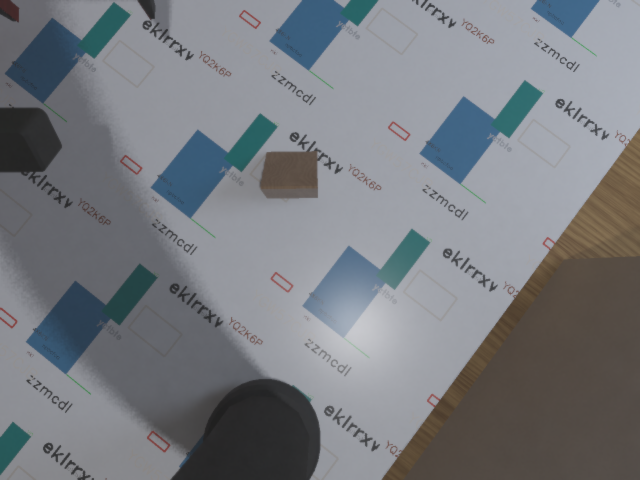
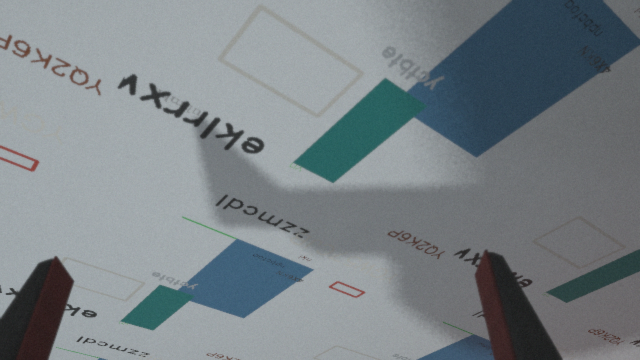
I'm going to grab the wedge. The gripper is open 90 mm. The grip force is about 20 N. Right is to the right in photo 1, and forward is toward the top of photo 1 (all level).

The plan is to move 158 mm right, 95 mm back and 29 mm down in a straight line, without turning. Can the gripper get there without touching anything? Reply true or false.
true
